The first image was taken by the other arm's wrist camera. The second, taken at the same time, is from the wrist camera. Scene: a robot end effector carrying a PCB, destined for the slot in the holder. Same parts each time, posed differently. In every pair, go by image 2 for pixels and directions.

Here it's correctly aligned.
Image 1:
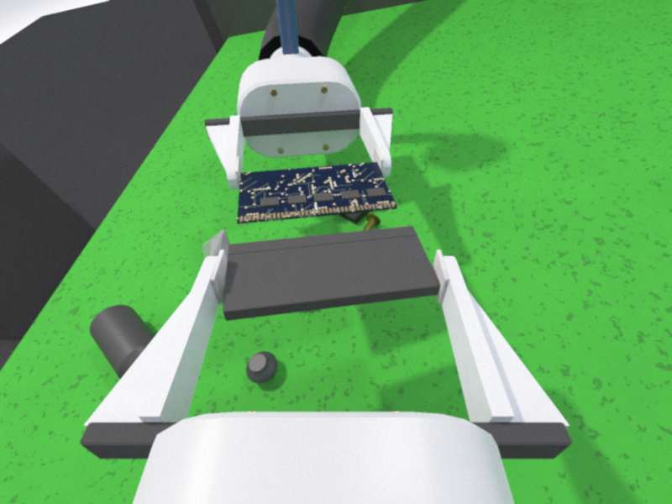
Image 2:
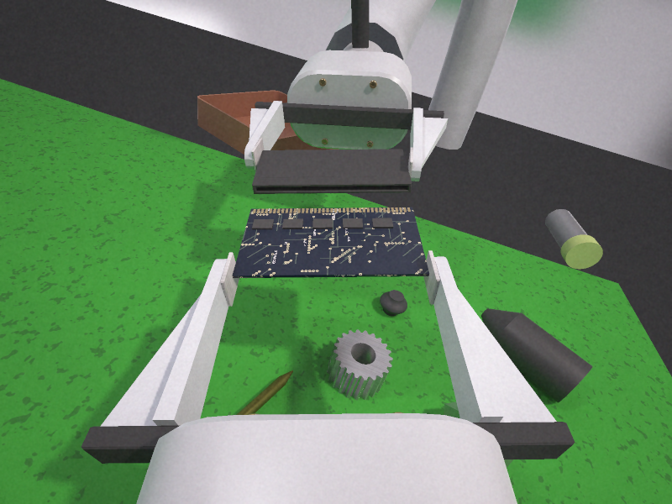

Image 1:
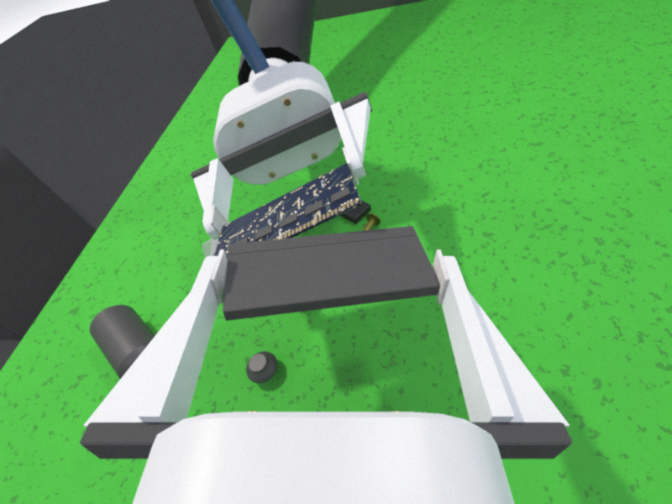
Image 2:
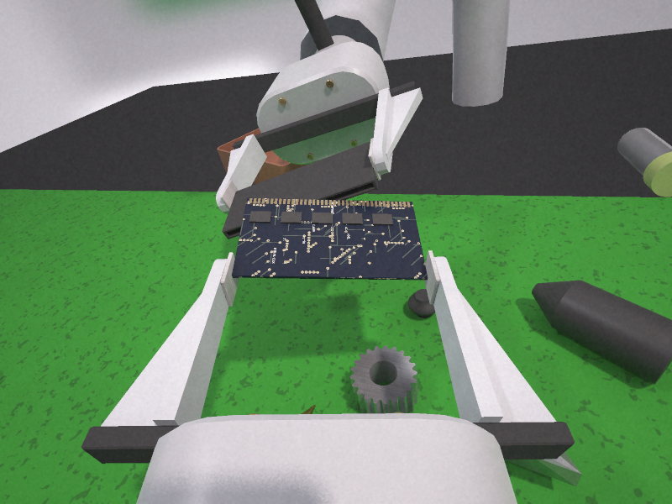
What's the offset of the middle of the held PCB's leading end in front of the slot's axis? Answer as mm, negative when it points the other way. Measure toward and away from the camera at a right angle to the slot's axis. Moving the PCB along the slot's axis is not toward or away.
9.2

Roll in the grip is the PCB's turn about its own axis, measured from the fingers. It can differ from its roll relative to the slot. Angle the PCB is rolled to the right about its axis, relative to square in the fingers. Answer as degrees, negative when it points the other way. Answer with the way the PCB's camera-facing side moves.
3

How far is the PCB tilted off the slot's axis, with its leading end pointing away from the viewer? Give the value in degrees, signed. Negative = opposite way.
-8
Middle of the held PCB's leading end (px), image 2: (330, 200)
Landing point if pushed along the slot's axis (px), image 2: (330, 199)
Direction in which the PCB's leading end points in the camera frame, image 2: [-0.02, -0.78, 0.62]

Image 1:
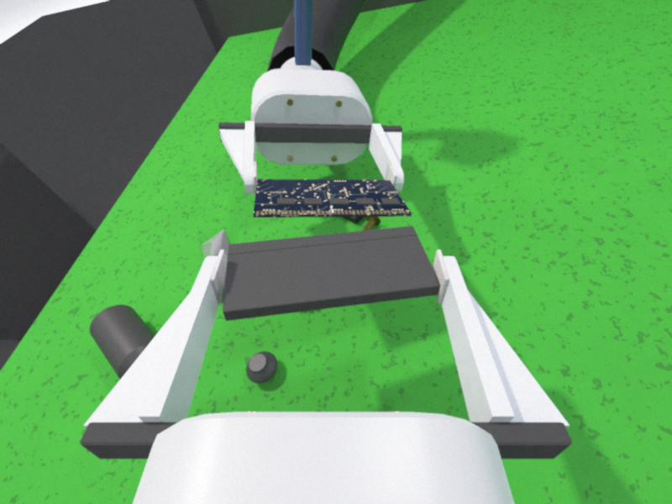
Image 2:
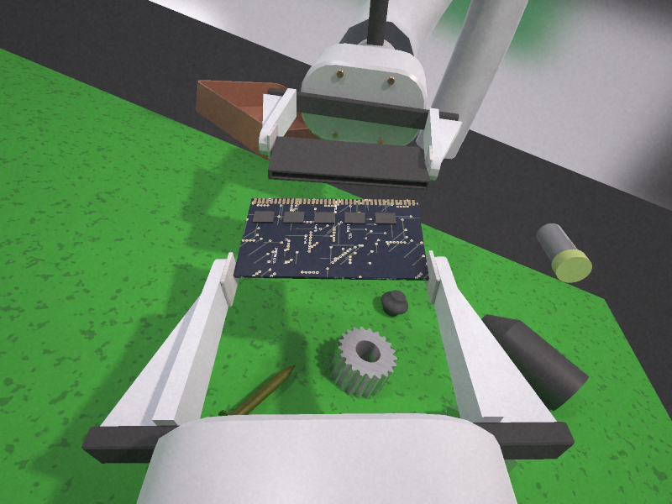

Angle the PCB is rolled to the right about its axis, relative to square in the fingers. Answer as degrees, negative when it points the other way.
0

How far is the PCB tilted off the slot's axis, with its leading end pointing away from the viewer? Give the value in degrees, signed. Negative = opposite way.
-10
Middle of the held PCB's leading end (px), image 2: (334, 199)
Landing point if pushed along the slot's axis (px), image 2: (334, 180)
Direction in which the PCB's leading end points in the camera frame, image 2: [0.02, -0.79, 0.61]

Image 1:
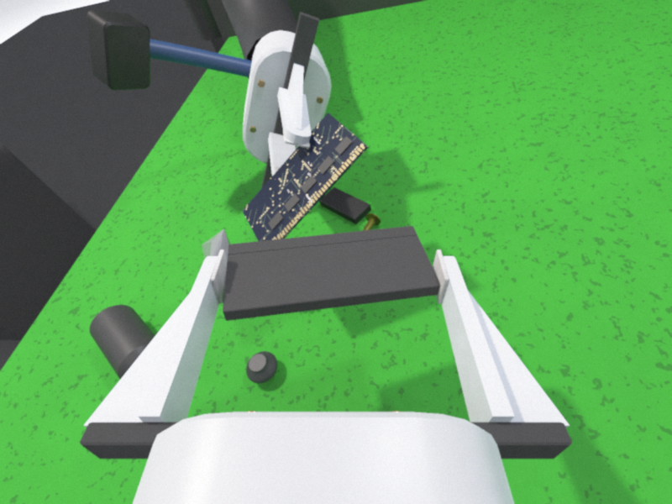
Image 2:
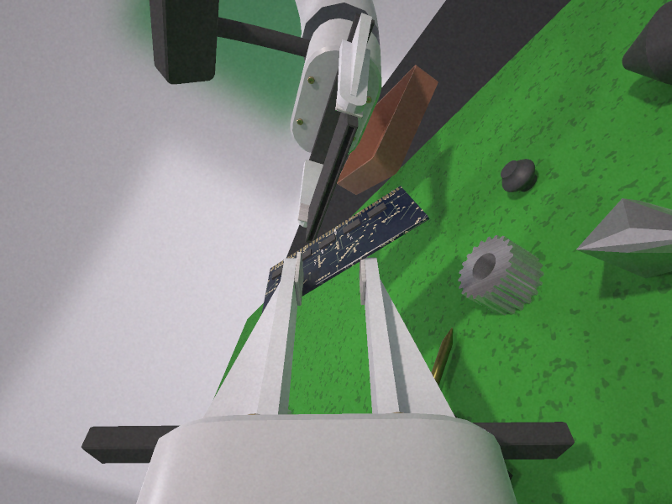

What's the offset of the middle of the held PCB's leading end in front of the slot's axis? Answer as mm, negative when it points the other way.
-0.8

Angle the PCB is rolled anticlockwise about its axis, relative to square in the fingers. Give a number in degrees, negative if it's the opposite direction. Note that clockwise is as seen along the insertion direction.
32

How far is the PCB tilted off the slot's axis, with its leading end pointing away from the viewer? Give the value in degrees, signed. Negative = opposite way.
18
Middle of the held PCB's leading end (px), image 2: (333, 229)
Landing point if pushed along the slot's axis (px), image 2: (334, 193)
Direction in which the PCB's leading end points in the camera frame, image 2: [-0.08, -0.43, 0.90]

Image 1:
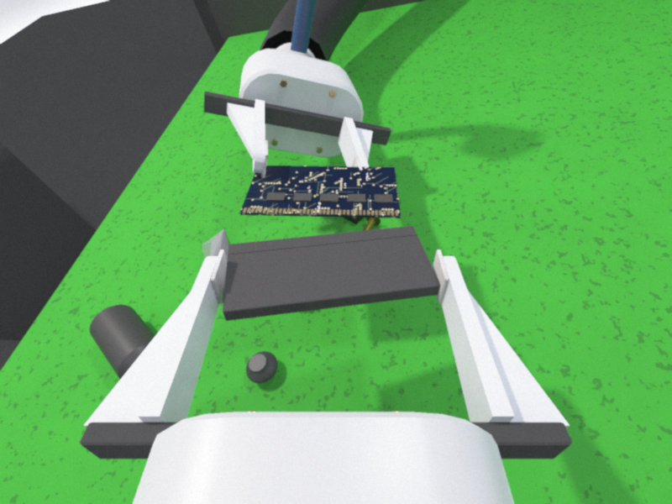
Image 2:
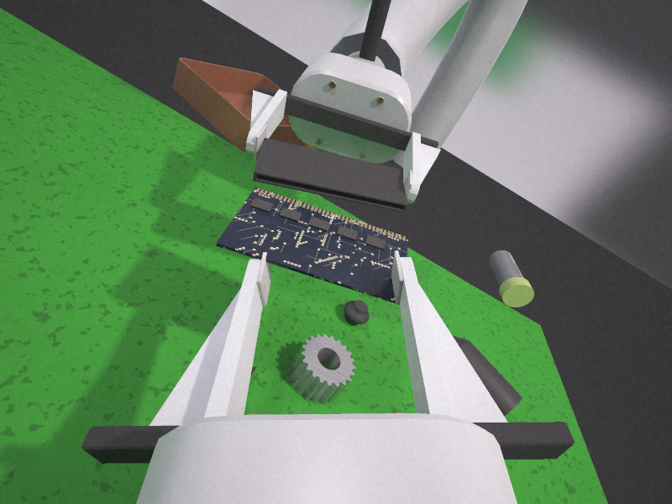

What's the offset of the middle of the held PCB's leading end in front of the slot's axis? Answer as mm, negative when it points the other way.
0.1

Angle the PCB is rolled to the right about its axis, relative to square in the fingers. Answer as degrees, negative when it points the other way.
16

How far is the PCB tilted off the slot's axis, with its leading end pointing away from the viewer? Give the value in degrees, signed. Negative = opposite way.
3
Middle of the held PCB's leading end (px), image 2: (332, 213)
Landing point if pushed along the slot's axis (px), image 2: (332, 193)
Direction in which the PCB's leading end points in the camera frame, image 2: [0.18, -0.64, 0.75]
